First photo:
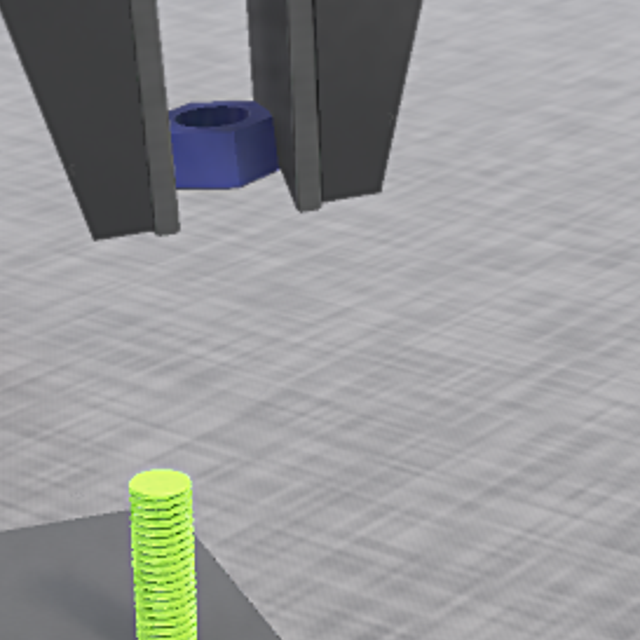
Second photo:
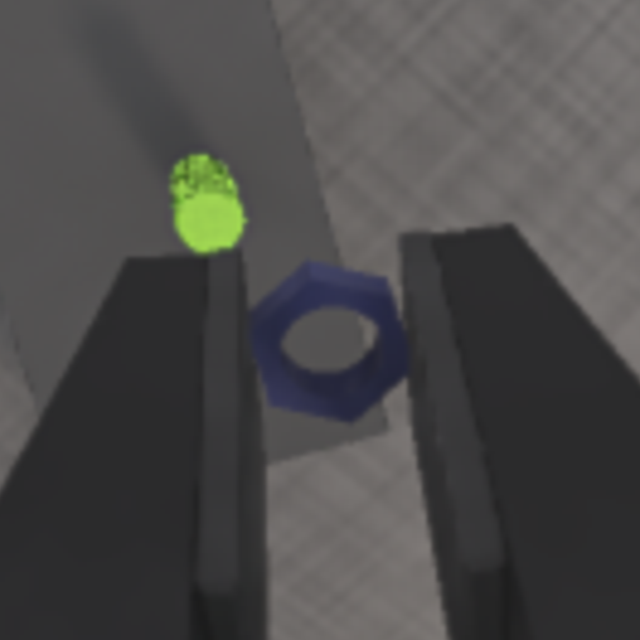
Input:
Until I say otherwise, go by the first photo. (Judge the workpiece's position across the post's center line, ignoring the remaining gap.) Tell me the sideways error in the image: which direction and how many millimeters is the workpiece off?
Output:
Right, 6.3 mm

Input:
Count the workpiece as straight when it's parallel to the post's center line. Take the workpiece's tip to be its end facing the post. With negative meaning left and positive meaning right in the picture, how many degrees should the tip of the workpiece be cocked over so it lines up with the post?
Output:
-4°
